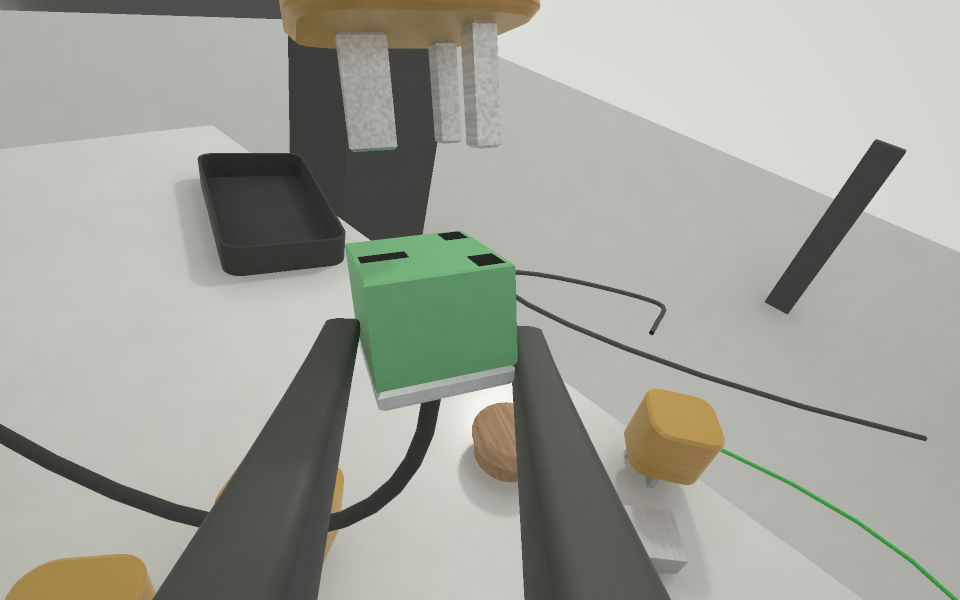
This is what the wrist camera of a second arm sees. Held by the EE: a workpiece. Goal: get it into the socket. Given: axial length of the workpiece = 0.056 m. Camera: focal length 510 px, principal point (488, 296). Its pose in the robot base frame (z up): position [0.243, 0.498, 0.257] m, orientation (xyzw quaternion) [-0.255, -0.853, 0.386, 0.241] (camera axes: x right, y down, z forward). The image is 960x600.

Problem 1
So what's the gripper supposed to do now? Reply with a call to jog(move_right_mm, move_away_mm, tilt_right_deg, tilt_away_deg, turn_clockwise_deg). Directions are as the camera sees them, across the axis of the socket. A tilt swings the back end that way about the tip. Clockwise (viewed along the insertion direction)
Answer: jog(-0.4, 0.2, 0, 0, 0)
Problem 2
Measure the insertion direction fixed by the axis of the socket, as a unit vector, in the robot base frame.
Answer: [0.00, 0.38, -0.92]
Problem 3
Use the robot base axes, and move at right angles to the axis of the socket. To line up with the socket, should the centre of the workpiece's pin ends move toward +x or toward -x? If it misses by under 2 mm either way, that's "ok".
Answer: ok
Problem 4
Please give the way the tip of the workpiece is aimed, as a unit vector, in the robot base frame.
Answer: [0.00, 0.38, -0.92]
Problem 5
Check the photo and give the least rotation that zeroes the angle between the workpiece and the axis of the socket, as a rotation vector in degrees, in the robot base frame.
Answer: [0, 0, 0]
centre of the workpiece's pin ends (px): (414, 147)
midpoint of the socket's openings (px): (421, 252)
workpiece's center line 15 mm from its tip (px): (406, 58)
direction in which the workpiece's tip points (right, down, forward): [0.04, 0.94, 0.34]
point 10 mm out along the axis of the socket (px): (416, 201)
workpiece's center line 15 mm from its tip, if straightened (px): (406, 58)
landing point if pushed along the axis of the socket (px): (423, 252)
